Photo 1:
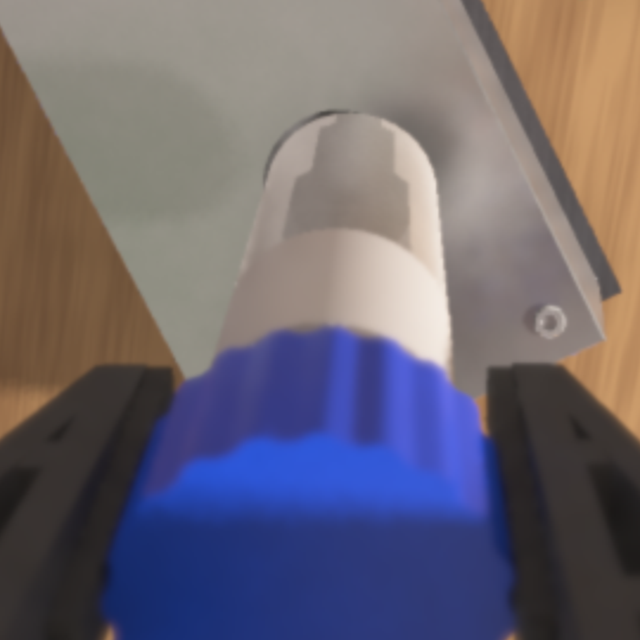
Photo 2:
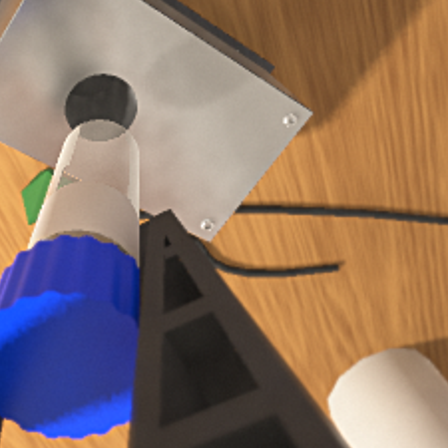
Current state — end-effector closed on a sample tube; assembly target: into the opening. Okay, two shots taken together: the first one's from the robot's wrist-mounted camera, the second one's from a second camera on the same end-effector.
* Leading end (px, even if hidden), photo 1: [352, 192]
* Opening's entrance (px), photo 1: [339, 188]
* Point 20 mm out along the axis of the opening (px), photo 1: [309, 209]
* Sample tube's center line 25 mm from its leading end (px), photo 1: [343, 277]
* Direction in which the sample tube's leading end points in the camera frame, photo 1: [-0.04, -0.35, 0.94]
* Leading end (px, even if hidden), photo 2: [101, 155]
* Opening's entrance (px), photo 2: [101, 108]
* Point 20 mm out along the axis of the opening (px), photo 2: [114, 141]
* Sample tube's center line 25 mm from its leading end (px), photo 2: [93, 198]
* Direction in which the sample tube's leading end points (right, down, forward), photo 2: [0.01, -0.36, 0.93]
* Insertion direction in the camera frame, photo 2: [-0.20, -0.46, 0.86]
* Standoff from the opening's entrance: 19.3 mm
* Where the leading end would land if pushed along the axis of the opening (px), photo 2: [90, 122]
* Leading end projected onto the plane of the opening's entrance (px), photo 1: [376, 174]
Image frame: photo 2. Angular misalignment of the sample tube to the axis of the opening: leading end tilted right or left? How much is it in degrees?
10° right
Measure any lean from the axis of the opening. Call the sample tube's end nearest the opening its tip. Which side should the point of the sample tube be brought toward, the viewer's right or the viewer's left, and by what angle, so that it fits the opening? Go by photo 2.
The viewer's left, 10°
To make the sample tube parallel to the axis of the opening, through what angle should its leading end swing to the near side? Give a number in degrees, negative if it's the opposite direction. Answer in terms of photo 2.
+10
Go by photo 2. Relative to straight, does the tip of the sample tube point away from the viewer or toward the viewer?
away
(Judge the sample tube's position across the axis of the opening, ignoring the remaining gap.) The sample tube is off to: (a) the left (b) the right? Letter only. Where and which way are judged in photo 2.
a
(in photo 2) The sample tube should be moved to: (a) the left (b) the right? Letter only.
b
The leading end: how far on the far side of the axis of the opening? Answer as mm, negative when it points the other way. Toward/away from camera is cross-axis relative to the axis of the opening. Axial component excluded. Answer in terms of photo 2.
+2.9
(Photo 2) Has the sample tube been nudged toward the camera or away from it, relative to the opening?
Away from it
